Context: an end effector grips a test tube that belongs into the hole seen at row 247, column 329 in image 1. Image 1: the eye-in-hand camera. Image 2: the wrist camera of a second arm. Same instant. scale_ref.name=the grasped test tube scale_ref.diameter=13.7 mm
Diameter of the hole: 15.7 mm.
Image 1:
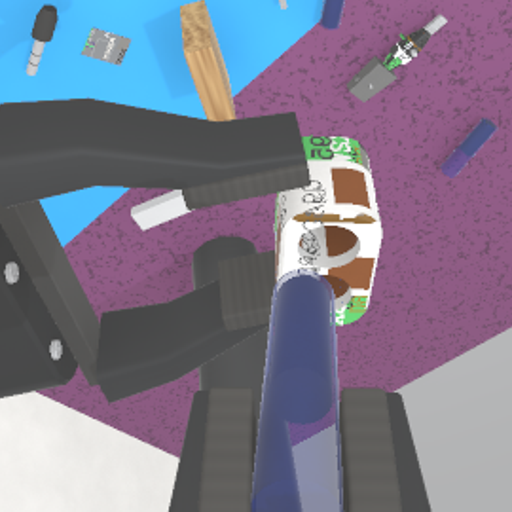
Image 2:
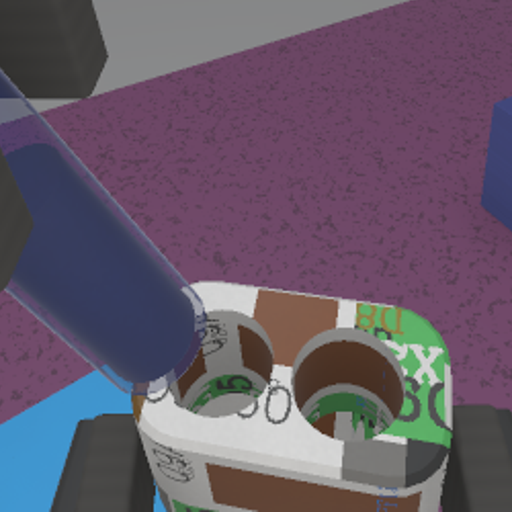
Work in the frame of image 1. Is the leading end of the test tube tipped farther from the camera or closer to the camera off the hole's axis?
Farther
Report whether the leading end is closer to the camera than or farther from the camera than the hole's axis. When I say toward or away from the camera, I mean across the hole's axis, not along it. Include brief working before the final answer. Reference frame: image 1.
Image 1: leading end at (303, 294), hole at (329, 247)
Image 2: leading end at (159, 340), hole at (219, 360)
Let g be the gap along the axis, d the offset away from image 1's camera, and s the offset to the right in image 1
s ≈ -6.9 mm
In image 1 it looks 9.6 mm out along the axis: 0.77 g + 0.64 d + 0.02 s = 9.6
In image 2 it looks -6.7 mm across the axis (right is positive): 0.97 d + 0.26 s = -6.7
Solving: g = 16.9 mm, d = -5.1 mm
Answer: Closer
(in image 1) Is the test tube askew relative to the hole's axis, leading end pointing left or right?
Right
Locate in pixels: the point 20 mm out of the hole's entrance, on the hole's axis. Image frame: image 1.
(336, 318)
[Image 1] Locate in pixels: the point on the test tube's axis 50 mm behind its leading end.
(297, 488)
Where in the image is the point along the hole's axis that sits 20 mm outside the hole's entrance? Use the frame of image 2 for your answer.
(204, 275)
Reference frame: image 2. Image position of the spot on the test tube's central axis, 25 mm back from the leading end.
(44, 224)
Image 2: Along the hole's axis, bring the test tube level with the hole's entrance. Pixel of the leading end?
(176, 409)
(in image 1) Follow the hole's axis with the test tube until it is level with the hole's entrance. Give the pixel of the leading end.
(300, 235)
